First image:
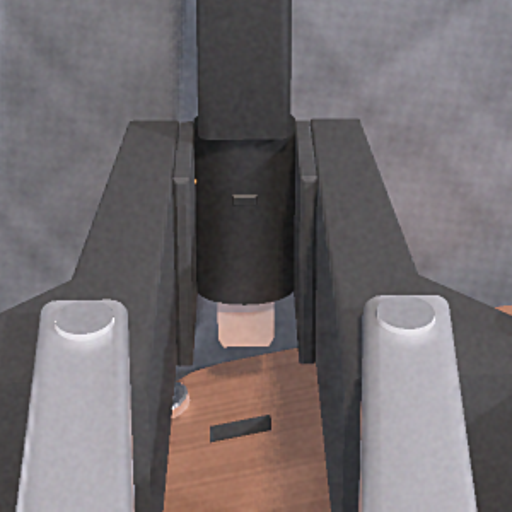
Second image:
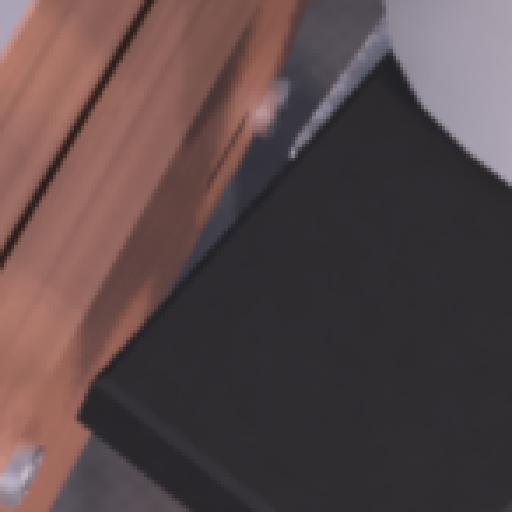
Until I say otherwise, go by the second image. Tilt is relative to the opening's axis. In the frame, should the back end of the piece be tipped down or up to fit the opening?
up

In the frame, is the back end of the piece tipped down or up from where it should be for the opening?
down

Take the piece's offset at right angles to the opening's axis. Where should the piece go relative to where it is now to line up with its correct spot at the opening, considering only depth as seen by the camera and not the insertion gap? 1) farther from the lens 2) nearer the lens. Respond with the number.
2

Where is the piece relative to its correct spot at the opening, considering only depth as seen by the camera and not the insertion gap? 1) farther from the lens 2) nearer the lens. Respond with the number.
1

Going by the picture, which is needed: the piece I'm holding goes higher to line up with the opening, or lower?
higher

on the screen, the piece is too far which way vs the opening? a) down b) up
a
